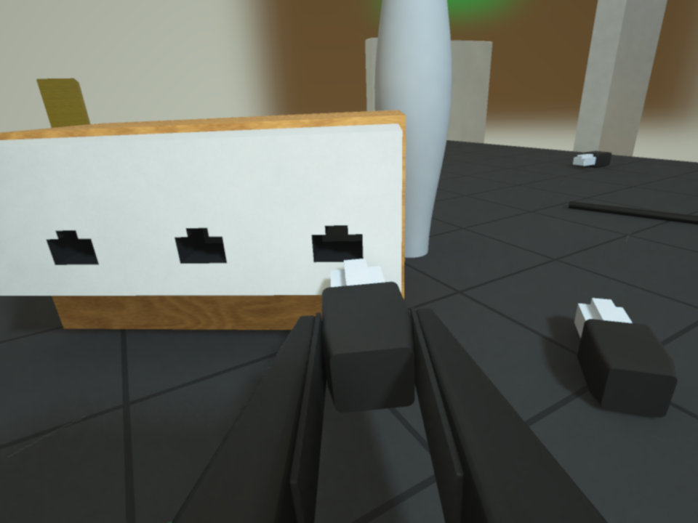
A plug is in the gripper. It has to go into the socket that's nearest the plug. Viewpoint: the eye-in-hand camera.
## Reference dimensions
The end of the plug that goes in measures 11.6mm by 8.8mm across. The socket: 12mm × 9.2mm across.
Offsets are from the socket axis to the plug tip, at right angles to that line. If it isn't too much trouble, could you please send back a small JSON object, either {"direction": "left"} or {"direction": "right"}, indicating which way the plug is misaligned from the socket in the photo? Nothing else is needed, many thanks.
{"direction": "right"}

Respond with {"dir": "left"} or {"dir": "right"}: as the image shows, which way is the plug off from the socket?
{"dir": "right"}

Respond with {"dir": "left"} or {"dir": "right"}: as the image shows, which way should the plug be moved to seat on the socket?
{"dir": "left"}

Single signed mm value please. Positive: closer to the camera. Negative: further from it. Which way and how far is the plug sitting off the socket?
-6.1

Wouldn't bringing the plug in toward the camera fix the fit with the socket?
Yes

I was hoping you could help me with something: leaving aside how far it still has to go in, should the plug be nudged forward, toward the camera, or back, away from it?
forward

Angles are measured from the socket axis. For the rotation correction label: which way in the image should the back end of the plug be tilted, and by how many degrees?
Left, 8°

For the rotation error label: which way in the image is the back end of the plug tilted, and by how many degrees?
Right, 8°
